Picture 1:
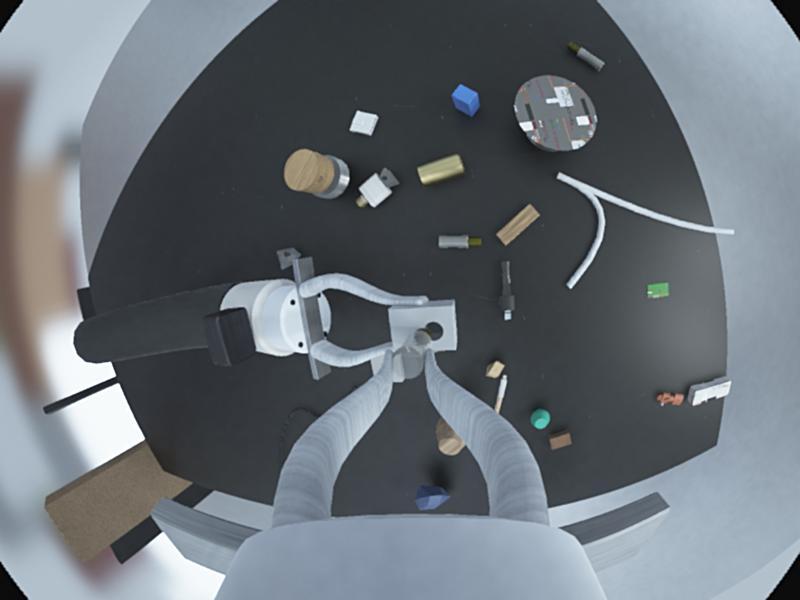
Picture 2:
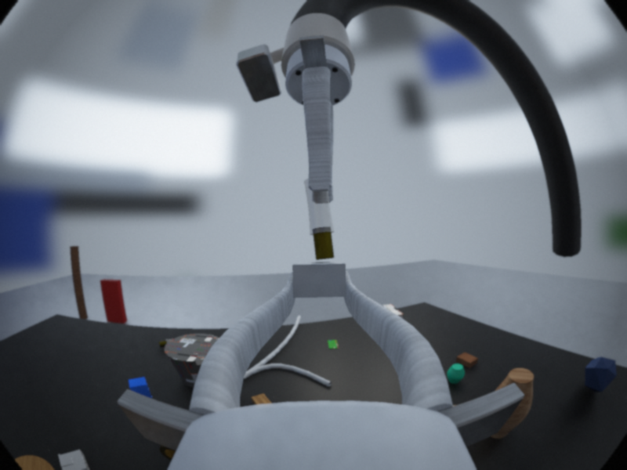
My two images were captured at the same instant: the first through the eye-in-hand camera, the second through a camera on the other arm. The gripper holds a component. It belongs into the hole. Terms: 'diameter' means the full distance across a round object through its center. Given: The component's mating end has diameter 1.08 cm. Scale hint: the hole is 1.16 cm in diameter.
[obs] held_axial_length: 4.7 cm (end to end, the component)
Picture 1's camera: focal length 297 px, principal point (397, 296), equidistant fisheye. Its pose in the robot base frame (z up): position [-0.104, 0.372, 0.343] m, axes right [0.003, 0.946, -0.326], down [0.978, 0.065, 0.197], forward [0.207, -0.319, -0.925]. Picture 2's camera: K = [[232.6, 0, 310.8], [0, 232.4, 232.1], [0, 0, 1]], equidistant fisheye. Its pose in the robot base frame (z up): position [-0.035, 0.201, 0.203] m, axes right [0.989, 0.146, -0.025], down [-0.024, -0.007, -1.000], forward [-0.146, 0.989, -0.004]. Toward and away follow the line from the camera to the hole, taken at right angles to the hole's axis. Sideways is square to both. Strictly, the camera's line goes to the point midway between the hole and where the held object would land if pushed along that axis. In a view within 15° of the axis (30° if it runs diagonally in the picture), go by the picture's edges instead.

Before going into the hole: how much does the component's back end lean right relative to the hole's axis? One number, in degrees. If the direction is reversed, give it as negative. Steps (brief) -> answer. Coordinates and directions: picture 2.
Tip at (325, 259)
30 mm back along its center line: (319, 208)
If it were straight, that would be at (323, 207)
The difference has a component of 4.7 px left
At about 1.7 px/mm, that's 4.7 / 1.7 = 2.8 mm
Its back end leans asin(2.8 / 30) = 5° that way, so its tip points right
So: -5
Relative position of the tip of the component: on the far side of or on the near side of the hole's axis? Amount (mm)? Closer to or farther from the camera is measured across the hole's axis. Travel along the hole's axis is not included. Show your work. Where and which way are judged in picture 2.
Picture 2: tip at (325, 259), hole at (320, 262)
Picture 1: tip at (422, 337), hole at (433, 331)
Let g be the gap along the axis, d the offset away from picture 2's camera, and s the offset to the right in picture 2
s ≈ 2.6 mm
In picture 2 it looks 1.8 mm out along the axis: 1.0 g + 0.03 d = 1.8
In picture 1 it looks -4.5 mm across the axis (right is positive): 0.92 d + 0.4 s = -4.5
Solving: g = 2.0 mm, d = -6.0 mm
So: Near side, 6.0 mm
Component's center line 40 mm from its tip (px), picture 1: (410, 357)
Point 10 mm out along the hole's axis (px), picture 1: (431, 337)
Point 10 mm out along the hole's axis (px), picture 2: (320, 245)
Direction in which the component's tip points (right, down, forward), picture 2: [0.11, 0.99, -0.11]
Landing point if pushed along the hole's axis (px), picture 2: (325, 262)
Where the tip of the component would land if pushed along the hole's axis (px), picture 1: (423, 335)
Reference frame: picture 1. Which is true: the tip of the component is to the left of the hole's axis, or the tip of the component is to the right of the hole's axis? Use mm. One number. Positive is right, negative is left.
-4.3
